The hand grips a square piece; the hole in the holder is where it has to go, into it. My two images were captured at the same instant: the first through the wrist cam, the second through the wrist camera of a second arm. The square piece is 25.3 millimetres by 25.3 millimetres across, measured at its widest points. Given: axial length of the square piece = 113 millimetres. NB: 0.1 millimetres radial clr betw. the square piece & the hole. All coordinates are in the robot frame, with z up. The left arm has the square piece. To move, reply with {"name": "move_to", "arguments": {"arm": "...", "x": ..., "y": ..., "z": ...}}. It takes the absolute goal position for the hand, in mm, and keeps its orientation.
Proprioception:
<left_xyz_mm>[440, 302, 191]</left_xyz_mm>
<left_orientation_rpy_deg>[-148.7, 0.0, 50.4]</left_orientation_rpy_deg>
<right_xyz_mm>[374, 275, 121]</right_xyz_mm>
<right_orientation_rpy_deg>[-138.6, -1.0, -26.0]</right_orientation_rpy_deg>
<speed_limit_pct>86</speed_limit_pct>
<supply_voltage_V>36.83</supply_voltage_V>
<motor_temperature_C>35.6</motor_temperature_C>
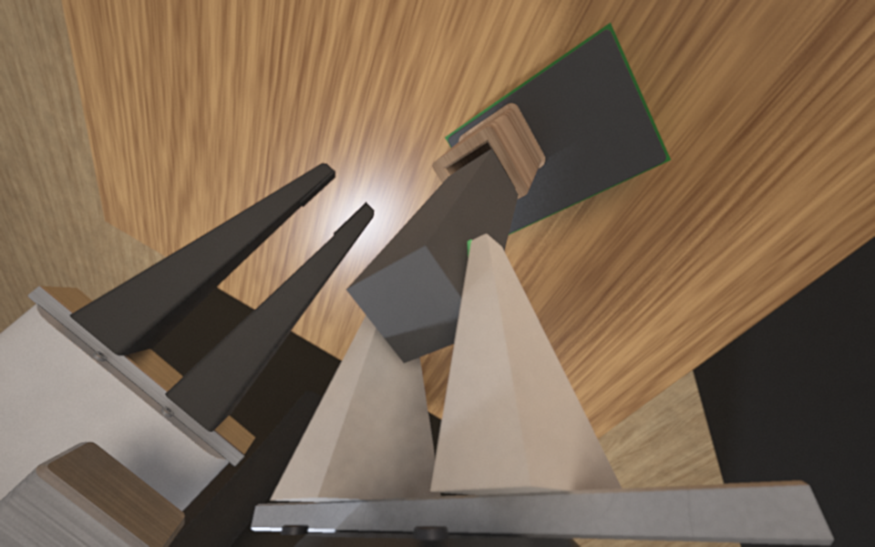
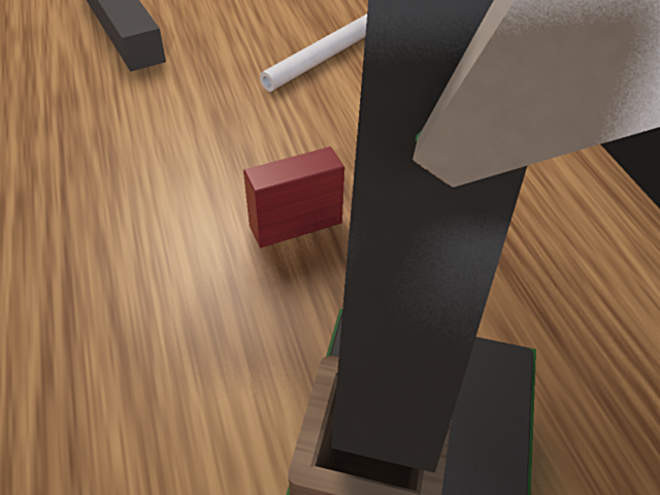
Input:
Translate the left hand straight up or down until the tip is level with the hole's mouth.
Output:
{"name": "move_to", "arguments": {"arm": "left", "x": 440, "y": 302, "z": 186}}
